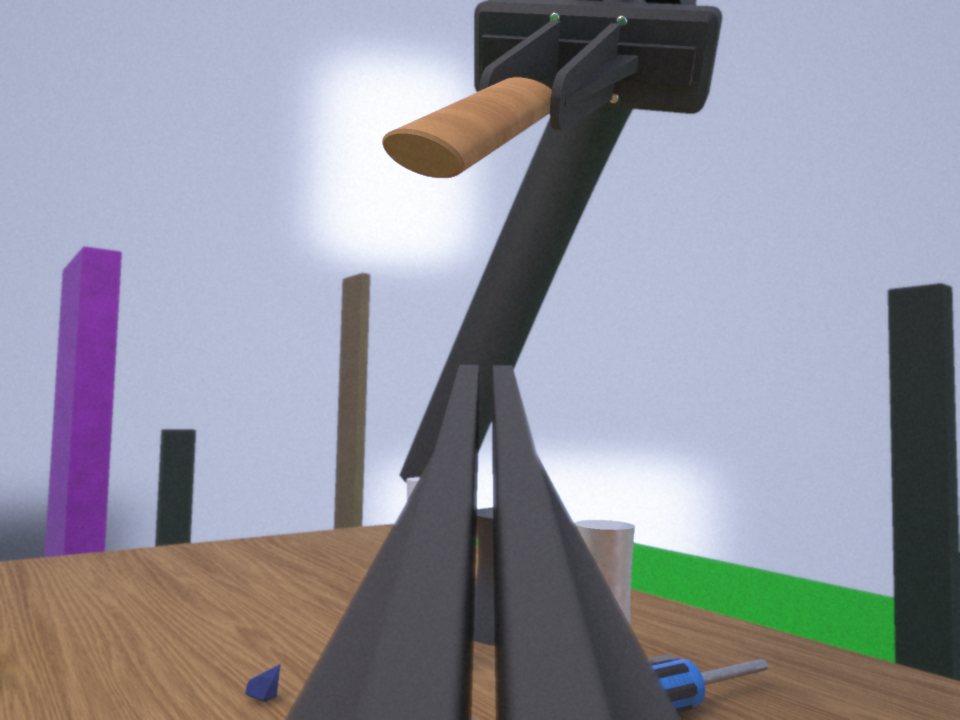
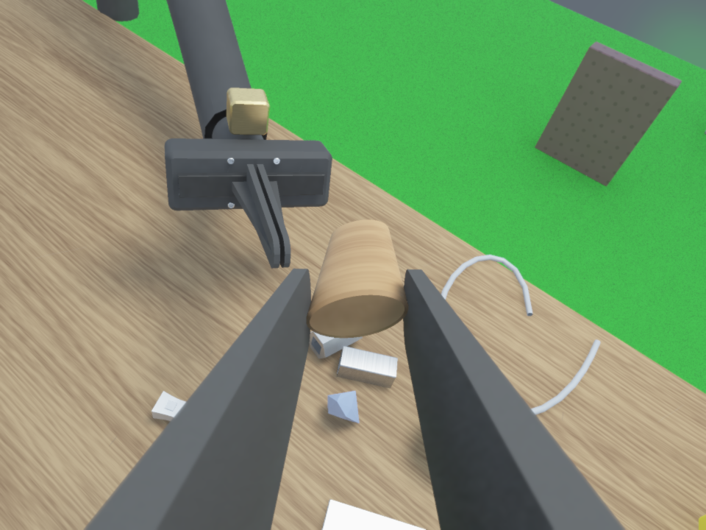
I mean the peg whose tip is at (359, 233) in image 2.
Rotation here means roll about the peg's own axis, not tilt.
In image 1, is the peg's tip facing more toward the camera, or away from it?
toward
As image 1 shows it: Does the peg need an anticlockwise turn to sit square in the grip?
yes
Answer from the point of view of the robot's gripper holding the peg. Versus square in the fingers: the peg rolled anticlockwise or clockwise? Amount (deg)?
anticlockwise, 11°
